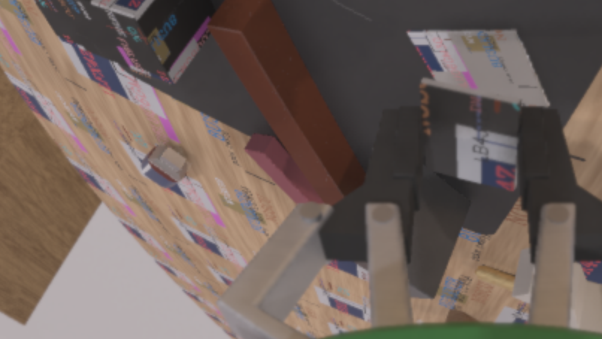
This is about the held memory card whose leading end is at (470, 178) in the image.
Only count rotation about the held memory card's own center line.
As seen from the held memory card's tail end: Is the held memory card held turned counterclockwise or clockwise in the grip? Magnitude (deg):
18.2° clockwise
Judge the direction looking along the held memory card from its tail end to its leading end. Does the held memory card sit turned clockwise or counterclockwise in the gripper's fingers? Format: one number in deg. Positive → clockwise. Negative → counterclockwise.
+18.2
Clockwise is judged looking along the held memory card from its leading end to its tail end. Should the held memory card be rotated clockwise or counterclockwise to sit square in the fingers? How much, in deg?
18.2° clockwise
